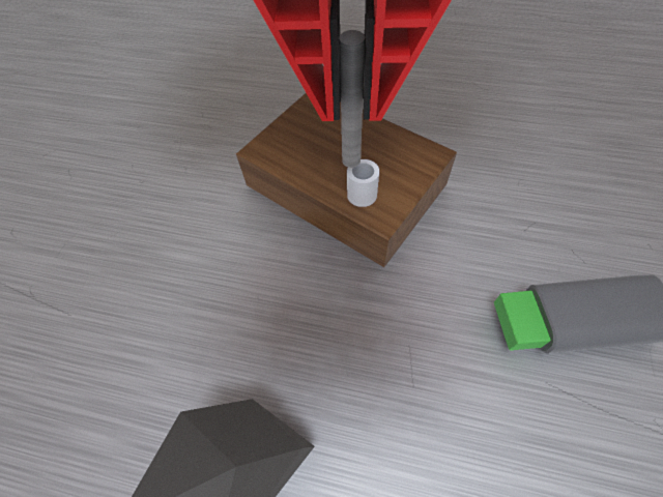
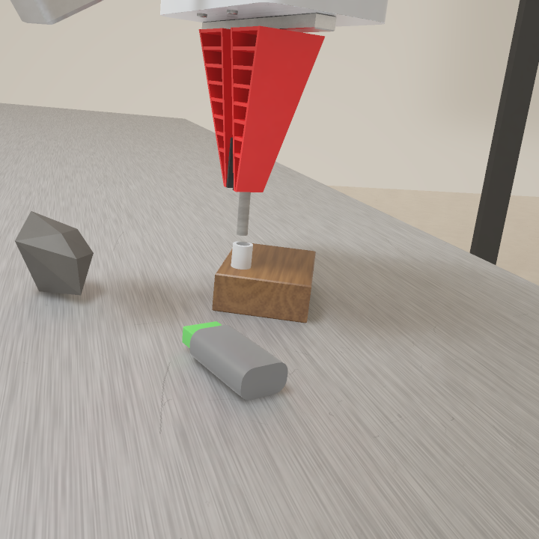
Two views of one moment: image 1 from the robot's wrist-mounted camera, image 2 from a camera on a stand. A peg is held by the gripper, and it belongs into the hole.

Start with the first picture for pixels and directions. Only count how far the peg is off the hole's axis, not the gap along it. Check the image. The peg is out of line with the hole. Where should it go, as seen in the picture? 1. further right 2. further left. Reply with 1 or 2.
1

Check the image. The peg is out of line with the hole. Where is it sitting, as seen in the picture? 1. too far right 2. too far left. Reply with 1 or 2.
2

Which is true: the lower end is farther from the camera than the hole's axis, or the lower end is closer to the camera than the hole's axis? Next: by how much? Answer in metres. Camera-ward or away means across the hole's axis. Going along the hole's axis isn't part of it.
farther, 0.0008 m

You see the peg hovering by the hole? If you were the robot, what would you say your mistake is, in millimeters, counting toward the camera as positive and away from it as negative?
-0.8 mm

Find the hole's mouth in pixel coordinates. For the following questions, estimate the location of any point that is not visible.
[363, 171]

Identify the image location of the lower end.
[351, 160]

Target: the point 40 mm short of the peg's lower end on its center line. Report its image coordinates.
[352, 40]

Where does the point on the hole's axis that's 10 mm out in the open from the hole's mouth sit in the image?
[364, 148]

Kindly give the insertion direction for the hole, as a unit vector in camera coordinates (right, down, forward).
[0.04, 0.52, 0.85]

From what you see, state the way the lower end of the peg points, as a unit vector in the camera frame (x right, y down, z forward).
[0.04, 0.50, 0.86]

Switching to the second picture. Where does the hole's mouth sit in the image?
[243, 243]

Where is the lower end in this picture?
[241, 234]

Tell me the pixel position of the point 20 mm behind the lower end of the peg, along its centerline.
[244, 196]

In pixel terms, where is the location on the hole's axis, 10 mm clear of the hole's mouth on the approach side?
[244, 225]

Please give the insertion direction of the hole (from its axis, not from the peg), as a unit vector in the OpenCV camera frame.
[-0.10, 0.96, 0.27]

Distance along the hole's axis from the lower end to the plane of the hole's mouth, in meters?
0.0040 m

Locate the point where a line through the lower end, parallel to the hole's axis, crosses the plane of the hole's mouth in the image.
[241, 241]

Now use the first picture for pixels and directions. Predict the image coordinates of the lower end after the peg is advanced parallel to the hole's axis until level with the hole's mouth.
[351, 169]

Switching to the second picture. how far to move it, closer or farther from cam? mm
closer, 3.8 mm

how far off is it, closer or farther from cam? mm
farther, 3.8 mm
